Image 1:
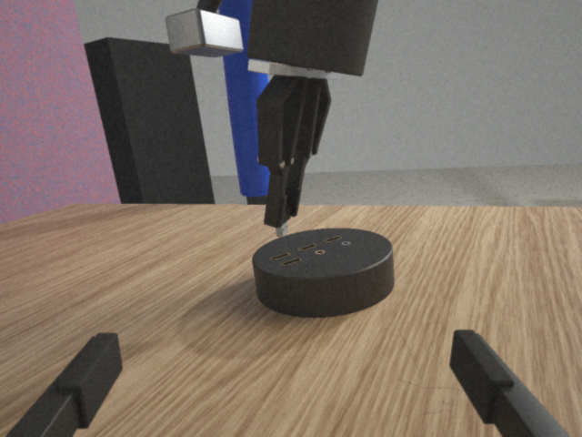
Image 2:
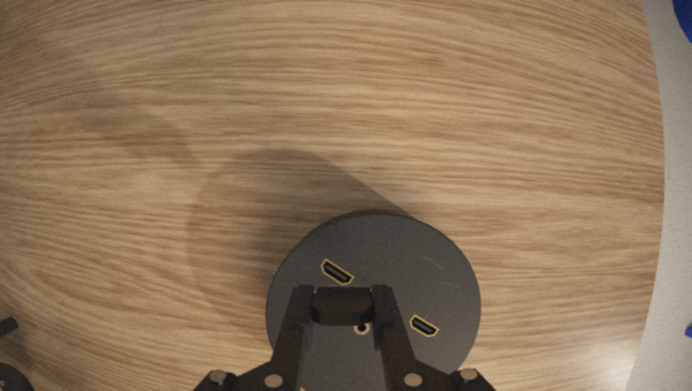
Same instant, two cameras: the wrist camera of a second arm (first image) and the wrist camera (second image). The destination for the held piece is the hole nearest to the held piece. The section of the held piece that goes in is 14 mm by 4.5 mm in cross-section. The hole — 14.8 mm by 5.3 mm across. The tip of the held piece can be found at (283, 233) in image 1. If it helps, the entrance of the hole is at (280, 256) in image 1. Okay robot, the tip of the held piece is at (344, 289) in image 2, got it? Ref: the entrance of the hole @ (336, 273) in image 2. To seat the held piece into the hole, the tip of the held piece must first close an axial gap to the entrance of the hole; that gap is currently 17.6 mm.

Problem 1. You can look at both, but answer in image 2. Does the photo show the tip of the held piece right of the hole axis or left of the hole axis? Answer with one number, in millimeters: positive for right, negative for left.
4.1
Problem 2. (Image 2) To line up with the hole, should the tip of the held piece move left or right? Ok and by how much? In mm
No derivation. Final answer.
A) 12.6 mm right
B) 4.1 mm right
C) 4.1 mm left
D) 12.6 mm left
C
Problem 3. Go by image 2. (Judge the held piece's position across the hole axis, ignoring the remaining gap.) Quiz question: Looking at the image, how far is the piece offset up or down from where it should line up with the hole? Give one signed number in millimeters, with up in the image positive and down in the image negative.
-2.6 mm
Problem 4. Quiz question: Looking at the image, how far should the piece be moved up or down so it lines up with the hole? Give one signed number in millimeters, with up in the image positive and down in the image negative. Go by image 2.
+2.6 mm
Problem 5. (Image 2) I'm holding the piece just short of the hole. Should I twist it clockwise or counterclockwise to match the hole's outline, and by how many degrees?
Clockwise, 34 degrees.
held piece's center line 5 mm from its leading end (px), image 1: (282, 227)
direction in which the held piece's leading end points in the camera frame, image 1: [0.13, 0.95, 0.29]
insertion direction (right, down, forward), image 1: [0.12, 0.96, 0.26]
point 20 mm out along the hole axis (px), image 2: (334, 285)
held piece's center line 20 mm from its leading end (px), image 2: (342, 305)
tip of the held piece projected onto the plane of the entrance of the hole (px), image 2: (345, 278)
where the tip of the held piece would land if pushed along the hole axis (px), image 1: (285, 254)
